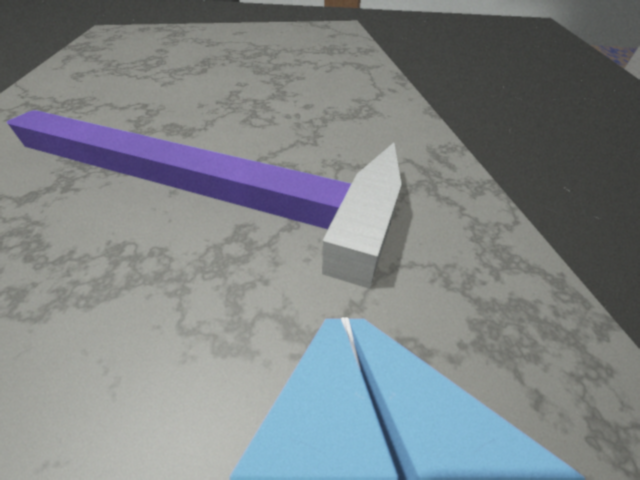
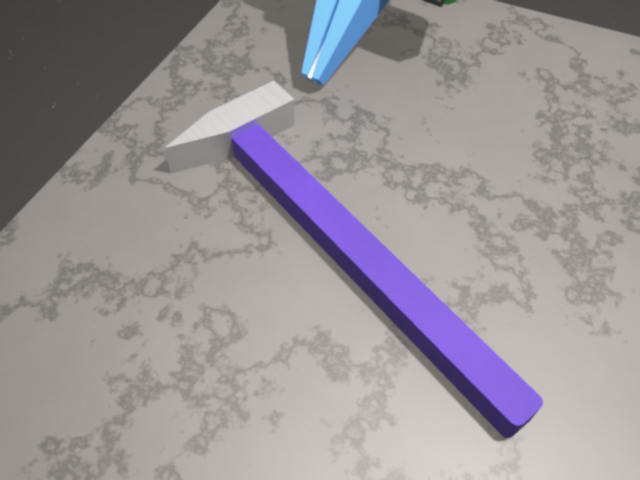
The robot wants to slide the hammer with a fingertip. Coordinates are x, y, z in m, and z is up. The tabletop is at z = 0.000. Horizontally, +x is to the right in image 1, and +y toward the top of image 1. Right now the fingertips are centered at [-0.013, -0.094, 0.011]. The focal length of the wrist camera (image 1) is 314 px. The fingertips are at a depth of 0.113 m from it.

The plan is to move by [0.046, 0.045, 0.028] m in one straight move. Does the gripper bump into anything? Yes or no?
No
